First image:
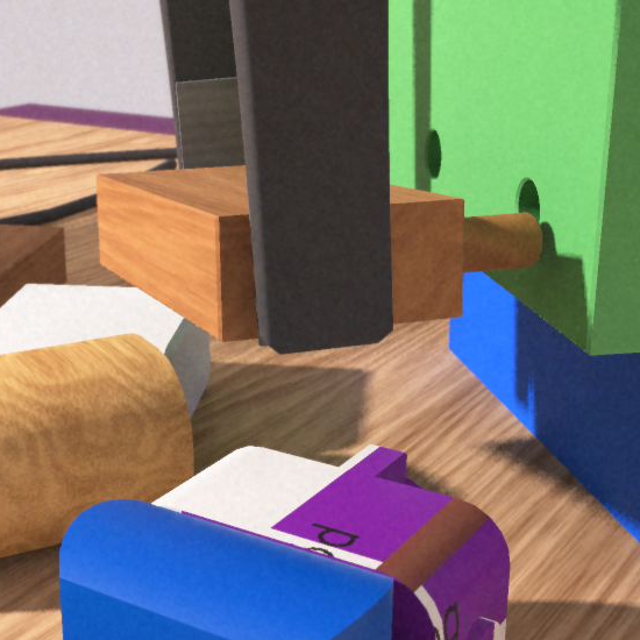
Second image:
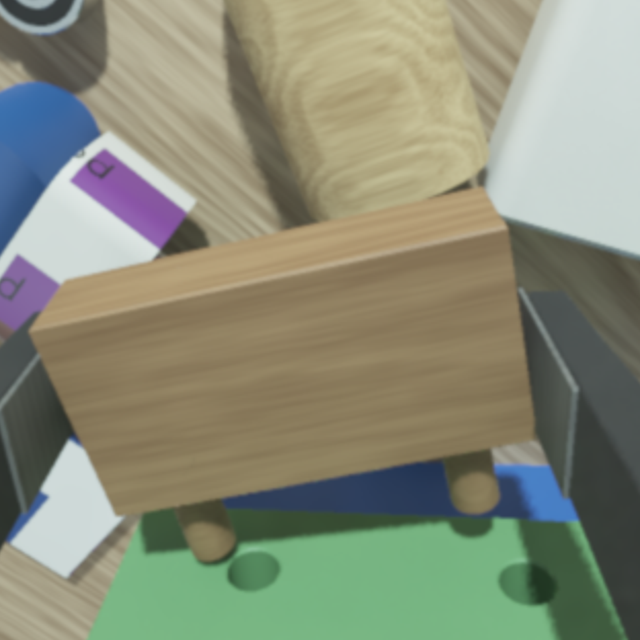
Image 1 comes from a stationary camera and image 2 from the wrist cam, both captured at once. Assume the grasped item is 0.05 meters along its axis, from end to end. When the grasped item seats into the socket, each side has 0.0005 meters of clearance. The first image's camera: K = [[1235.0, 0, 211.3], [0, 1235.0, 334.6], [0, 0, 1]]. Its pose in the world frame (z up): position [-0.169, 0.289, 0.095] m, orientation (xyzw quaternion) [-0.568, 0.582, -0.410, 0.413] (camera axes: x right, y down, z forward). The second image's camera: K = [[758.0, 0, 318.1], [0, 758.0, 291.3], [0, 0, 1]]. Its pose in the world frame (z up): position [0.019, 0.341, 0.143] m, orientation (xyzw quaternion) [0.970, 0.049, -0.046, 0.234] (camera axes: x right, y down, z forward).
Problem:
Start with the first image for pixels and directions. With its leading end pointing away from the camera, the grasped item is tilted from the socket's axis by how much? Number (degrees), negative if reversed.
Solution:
+10

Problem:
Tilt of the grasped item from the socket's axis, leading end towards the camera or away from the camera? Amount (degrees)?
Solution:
away, 10°

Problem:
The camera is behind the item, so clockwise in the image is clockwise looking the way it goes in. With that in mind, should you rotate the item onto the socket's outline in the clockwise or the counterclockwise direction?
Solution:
Rotate it in the clockwise direction.

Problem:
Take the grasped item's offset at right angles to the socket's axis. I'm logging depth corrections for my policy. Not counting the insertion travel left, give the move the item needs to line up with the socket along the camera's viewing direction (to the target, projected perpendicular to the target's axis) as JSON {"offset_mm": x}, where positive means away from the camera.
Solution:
{"offset_mm": 6.1}

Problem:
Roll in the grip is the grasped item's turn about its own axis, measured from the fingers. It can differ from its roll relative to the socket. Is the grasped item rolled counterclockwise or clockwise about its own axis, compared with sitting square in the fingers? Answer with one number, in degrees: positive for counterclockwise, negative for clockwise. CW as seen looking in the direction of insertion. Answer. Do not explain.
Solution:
+1

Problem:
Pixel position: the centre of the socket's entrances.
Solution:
(475, 179)

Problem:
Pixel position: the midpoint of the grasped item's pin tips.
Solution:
(452, 221)

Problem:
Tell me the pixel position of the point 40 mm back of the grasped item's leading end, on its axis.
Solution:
(210, 240)

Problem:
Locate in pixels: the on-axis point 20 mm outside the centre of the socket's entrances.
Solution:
(354, 185)

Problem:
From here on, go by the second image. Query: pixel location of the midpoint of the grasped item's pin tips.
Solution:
(342, 523)

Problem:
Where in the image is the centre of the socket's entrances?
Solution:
(387, 575)

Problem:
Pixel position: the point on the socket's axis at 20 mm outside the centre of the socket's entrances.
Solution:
(385, 478)

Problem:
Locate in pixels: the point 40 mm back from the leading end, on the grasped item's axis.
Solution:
(281, 315)

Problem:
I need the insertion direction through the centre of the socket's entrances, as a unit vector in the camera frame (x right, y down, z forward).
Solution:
[0.06, 0.89, 0.45]

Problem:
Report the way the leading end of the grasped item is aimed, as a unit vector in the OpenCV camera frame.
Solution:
[0.23, 0.87, 0.43]

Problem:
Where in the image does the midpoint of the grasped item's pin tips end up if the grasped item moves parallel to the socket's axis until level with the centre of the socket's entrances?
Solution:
(344, 550)

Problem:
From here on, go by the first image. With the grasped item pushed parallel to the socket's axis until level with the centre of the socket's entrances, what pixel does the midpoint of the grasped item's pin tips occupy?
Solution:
(489, 219)
